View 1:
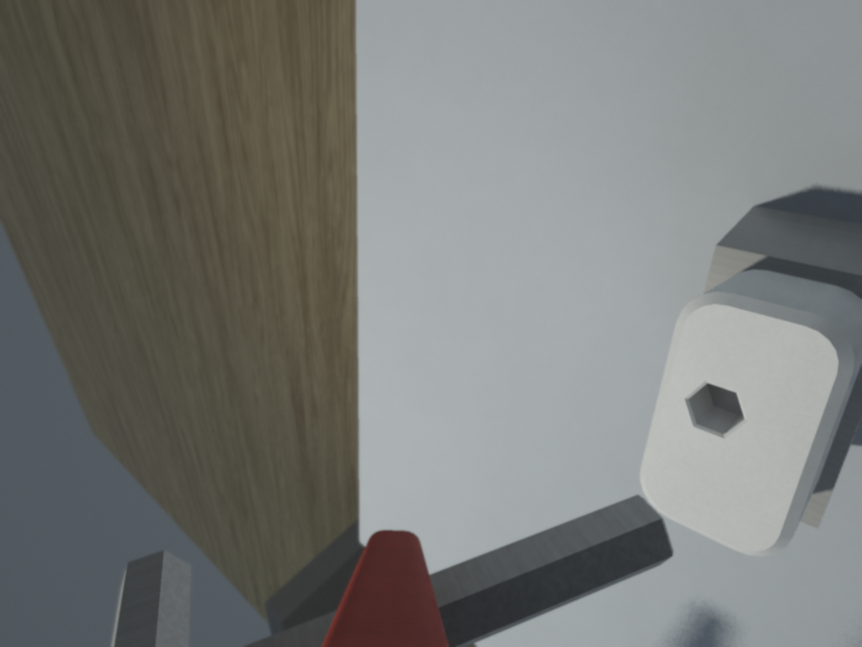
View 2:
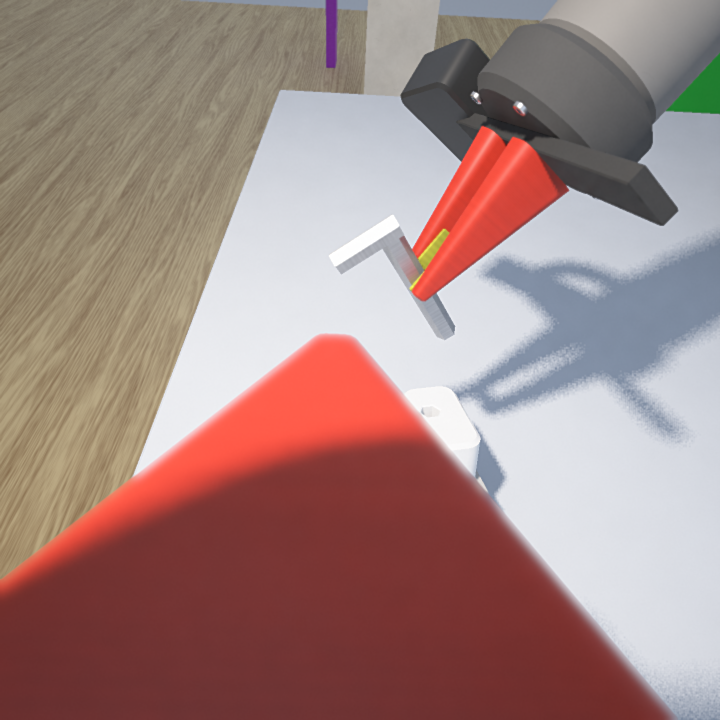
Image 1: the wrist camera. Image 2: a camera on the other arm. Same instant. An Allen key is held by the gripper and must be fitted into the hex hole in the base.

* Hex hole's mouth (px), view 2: (430, 410)
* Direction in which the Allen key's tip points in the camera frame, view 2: [0.45, 0.54, 0.71]
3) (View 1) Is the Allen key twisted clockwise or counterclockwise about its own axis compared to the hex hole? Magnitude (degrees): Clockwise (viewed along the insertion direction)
Counterclockwise, 3°
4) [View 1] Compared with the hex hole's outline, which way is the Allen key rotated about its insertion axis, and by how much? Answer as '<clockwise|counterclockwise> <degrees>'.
counterclockwise 3
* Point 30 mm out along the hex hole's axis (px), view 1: (650, 477)
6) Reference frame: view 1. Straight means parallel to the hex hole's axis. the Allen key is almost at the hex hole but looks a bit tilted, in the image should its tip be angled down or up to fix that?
its tip should be angled down.
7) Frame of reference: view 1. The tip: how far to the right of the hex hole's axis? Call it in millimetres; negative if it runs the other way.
4.6
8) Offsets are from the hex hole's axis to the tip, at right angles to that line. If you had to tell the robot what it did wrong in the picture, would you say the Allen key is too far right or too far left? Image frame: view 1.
I'd say it's too far right.
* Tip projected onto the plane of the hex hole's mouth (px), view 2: (439, 409)
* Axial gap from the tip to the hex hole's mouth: 41.1 mm
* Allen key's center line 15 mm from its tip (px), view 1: (545, 571)
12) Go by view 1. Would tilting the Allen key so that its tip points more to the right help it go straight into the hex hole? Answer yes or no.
no
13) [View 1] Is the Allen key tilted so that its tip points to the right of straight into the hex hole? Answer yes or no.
yes
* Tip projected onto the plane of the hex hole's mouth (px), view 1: (742, 418)
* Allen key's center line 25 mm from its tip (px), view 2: (425, 296)
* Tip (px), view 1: (652, 528)
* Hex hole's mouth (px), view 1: (715, 409)
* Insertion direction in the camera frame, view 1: [0.65, -0.22, 0.73]
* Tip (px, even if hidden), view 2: (446, 332)
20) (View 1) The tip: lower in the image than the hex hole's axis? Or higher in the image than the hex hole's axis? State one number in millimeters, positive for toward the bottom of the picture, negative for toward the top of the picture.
0.3
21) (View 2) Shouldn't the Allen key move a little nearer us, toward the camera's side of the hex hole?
Yes
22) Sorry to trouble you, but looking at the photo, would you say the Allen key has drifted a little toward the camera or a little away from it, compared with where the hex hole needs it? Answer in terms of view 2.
away
